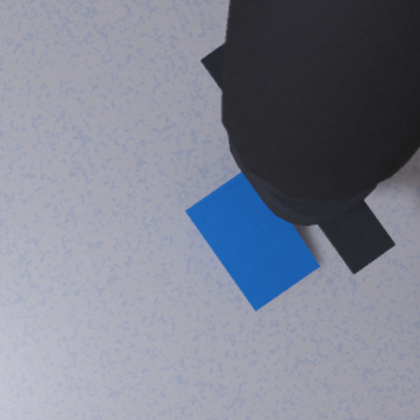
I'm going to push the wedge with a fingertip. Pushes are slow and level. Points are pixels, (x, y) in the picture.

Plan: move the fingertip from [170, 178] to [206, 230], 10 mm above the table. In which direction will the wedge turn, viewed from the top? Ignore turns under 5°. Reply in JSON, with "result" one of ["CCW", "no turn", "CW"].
{"result": "CCW"}
